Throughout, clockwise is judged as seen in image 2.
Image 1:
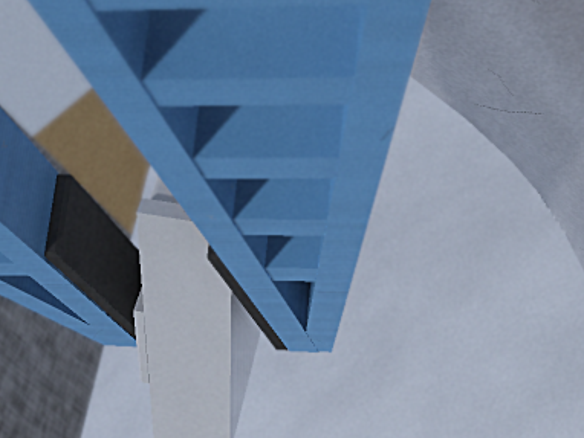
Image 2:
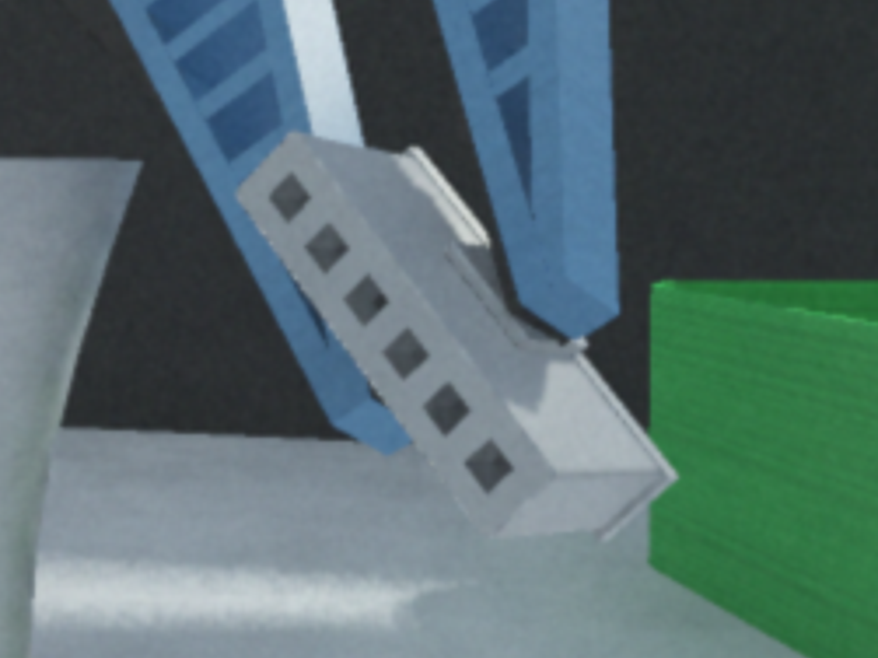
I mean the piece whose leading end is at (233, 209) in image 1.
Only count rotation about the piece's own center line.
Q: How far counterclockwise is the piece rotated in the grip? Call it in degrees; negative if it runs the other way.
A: 11.5
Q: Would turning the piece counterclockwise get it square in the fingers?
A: No
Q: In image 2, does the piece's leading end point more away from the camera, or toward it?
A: Toward
